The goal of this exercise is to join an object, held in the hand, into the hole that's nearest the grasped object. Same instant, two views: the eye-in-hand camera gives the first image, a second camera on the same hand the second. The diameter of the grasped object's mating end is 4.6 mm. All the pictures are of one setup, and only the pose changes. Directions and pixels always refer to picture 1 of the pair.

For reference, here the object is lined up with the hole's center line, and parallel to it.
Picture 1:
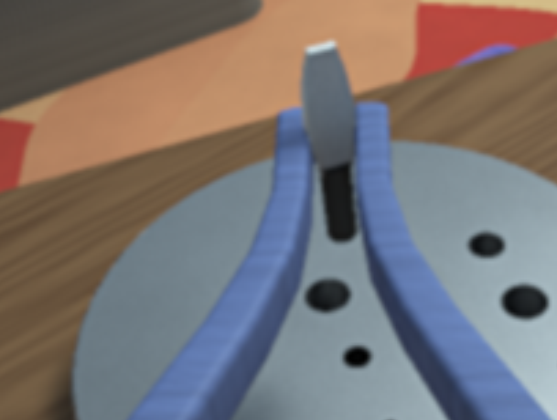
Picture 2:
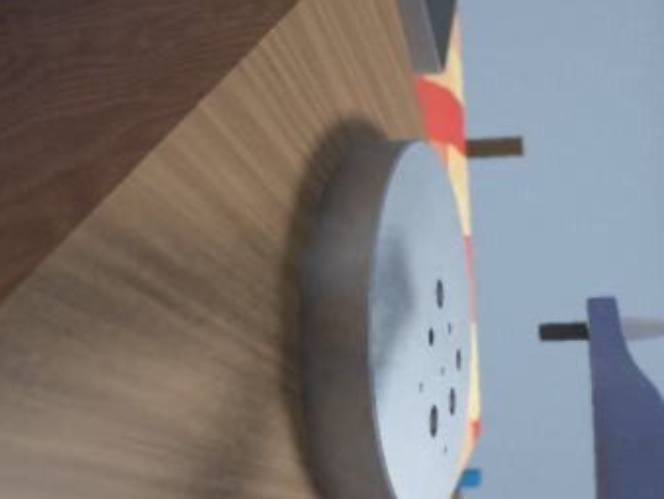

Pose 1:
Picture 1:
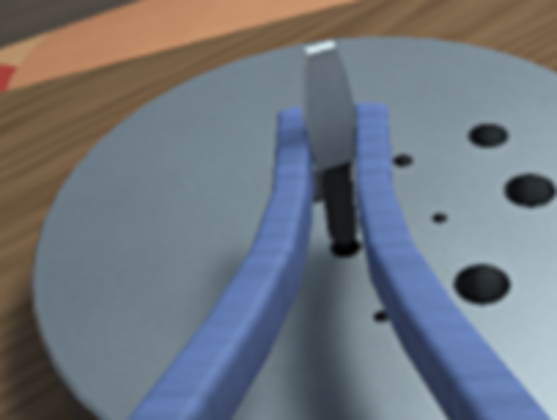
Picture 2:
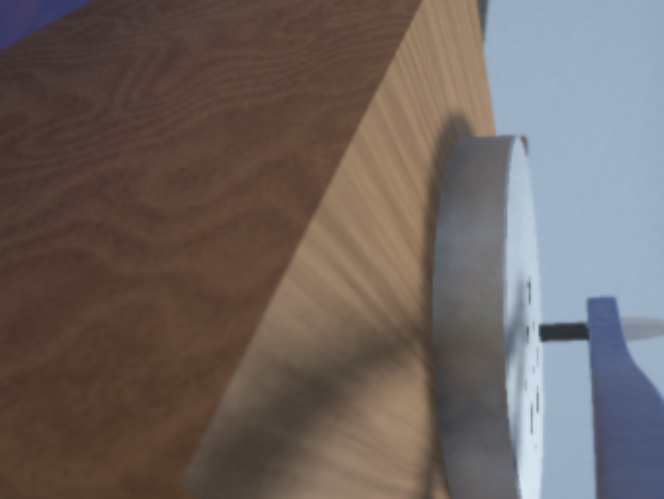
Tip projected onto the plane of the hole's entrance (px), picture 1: (345, 247)

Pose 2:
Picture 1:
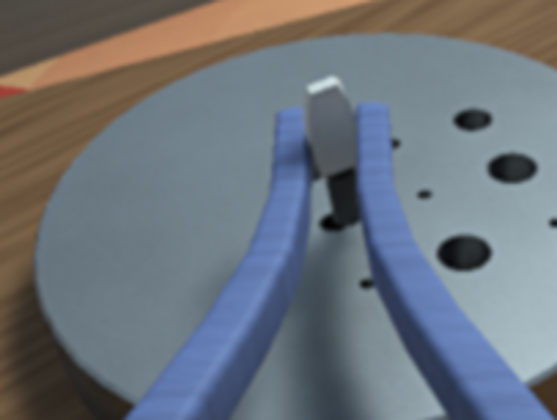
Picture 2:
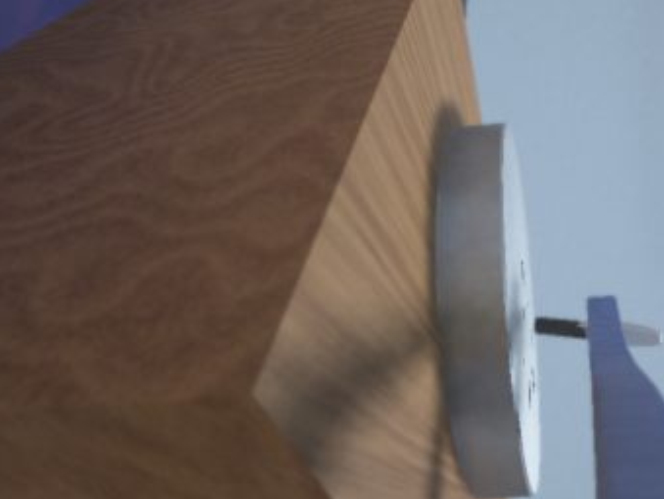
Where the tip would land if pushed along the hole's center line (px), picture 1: (350, 230)

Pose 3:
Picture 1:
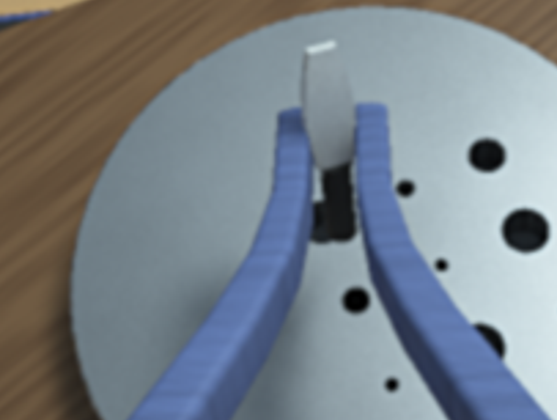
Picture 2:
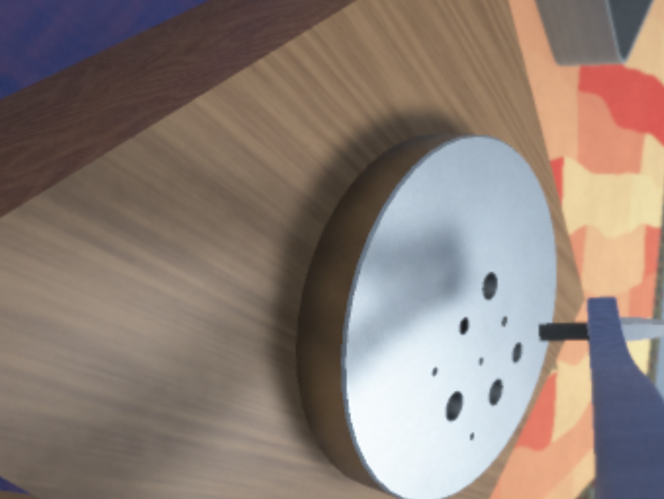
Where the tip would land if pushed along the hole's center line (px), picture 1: (354, 280)

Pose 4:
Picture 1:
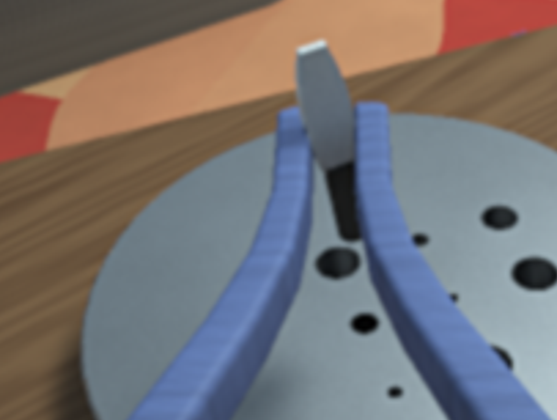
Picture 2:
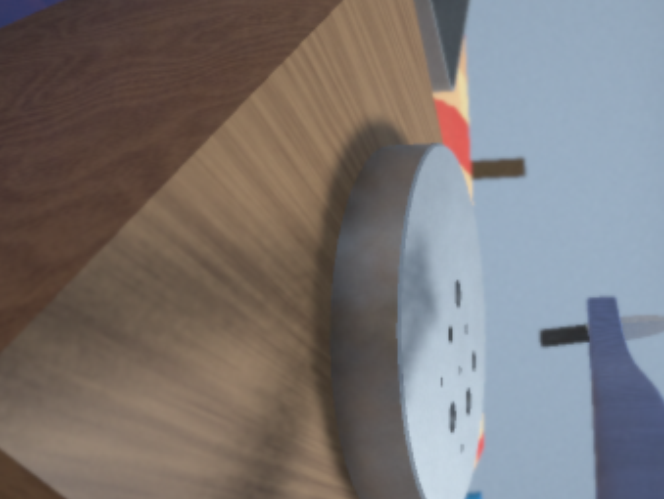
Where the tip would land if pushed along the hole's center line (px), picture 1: (365, 340)
